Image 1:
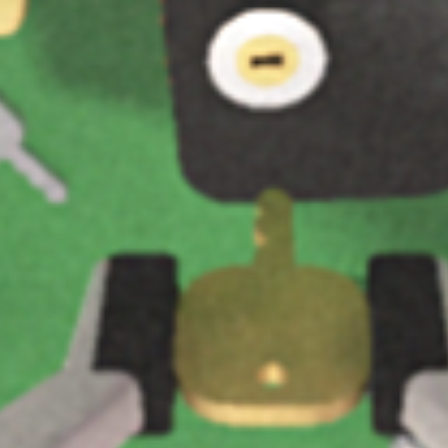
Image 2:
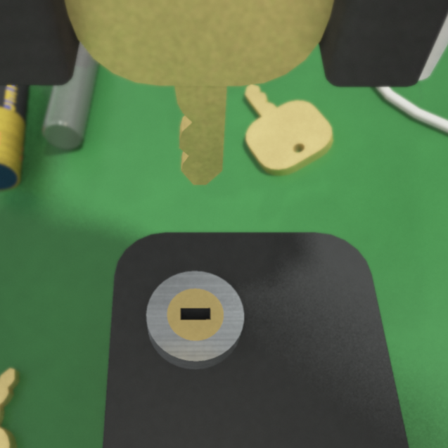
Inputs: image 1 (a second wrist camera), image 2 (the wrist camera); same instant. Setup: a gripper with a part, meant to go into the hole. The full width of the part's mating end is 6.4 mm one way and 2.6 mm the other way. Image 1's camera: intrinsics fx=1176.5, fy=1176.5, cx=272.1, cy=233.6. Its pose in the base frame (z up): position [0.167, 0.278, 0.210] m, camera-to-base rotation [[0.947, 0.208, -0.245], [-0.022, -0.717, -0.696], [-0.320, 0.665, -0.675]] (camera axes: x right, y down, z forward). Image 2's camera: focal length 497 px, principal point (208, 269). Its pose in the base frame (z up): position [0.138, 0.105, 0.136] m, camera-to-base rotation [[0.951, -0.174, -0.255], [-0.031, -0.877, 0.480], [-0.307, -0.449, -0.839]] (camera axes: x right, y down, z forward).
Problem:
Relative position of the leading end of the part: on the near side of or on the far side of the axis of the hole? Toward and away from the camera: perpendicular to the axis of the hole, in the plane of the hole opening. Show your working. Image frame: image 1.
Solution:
Image 1: tip at (272, 195), hole at (267, 61)
Image 2: tip at (199, 178), hole at (195, 313)
Let g be the gap along the axis, d the offset away from image 1's camera, and s the offset to the right in image 1
s ≈ -0.4 mm
In image 1 it looks 21.0 mm out along the axis: 0.58 g + 0.81 d = 21.0
In image 2 it looks 20.2 mm out along the axis: 0.4 g - 0.91 d + 0.1 s = 20.2
Solving: g = 41.7 mm, d = -3.9 mm
=> Near side

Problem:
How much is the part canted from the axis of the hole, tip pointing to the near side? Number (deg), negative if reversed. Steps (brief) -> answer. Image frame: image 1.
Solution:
If it were straight, the part would be seen about 42° from end-on
It's seen about 40° from end-on
Its tail end leans 42 - 40 = 2° to the near side, so its tip points to the far side
=> -2

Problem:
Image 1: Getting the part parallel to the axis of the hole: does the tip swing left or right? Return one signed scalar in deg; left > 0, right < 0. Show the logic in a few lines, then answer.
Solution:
Tip at (272, 195)
30 mm back along its center line: (272, 333)
If it were straight, that would be at (280, 338)
The difference has a component of 7.6 px left
At about 7.15 px/mm, that's 7.6 / 7.15 = 1.1 mm
Its tail end leans asin(1.1 / 30) = 2° that way, so its tip points right
=> 2
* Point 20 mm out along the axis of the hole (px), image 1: (271, 128)
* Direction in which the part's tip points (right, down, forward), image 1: [0.00, -0.67, 0.74]
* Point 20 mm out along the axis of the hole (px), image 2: (198, 270)
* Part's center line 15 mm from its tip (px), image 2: (199, 96)
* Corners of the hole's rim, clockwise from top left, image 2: (180, 308), (210, 307), (210, 319), (180, 320)
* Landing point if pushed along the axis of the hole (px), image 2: (193, 297)
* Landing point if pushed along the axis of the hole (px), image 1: (264, 43)
